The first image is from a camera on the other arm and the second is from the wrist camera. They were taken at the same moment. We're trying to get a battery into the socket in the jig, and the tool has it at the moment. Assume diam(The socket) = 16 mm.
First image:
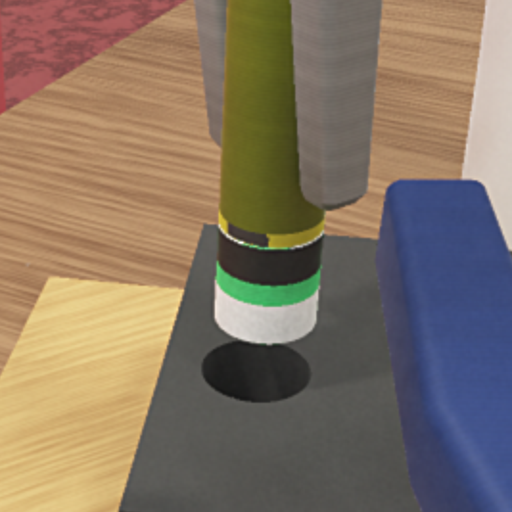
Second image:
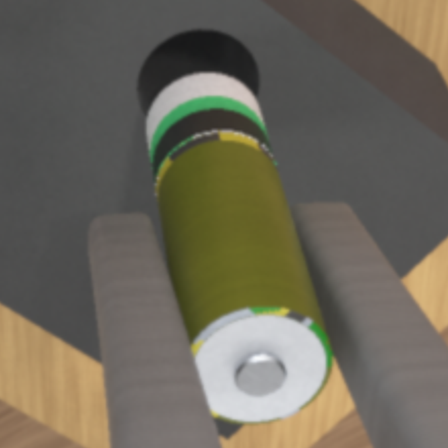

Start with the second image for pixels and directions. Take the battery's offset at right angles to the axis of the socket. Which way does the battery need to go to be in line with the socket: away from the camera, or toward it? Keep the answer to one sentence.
It needs to go toward the camera.
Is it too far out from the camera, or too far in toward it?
Too far out from the camera, 0.7 mm.
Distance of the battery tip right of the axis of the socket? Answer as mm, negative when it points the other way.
-0.5
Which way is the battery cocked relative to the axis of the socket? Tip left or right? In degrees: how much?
0°
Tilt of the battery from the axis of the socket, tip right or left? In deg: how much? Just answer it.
0°
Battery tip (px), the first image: (265, 318)
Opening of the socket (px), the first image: (256, 369)
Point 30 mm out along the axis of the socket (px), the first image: (267, 184)
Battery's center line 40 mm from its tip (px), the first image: (282, 47)
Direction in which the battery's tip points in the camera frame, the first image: [0.00, 0.85, 0.52]
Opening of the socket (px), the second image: (198, 86)
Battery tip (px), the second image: (203, 123)
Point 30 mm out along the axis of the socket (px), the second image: (226, 206)
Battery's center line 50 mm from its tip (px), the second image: (259, 370)
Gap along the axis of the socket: 8.9 mm
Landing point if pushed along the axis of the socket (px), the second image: (195, 91)
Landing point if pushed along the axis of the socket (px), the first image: (261, 369)
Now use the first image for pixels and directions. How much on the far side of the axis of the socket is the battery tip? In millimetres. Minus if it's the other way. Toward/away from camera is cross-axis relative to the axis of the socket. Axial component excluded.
0.2
